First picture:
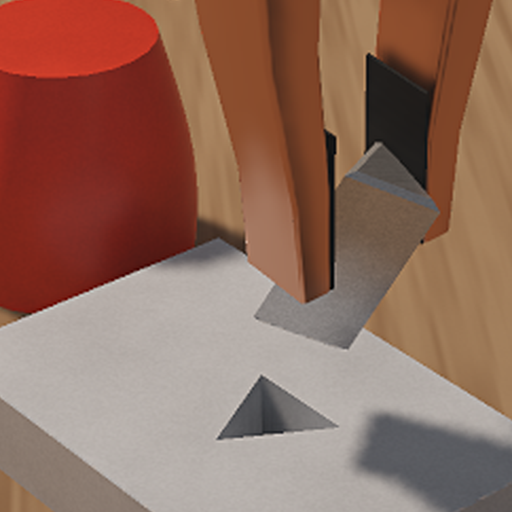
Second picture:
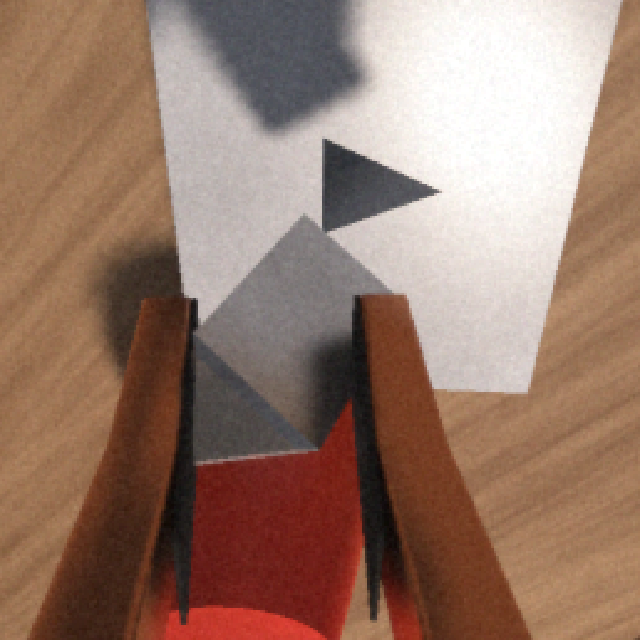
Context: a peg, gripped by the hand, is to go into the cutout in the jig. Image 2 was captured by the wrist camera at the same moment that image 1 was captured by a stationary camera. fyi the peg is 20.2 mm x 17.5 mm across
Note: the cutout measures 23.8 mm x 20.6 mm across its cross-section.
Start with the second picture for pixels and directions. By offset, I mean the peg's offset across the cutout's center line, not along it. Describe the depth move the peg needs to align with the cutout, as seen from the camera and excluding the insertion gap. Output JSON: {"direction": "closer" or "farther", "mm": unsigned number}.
{"direction": "farther", "mm": 1.6}

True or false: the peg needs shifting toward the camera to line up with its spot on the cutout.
False

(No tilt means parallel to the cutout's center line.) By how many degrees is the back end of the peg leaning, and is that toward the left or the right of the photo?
20°, toward the left.

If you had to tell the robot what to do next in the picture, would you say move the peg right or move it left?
I'd say move it right.

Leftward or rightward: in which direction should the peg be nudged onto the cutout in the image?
Rightward

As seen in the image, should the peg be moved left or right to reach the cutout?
Right

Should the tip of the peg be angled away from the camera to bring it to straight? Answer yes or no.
no

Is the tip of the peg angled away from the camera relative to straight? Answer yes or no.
yes

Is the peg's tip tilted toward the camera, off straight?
No.
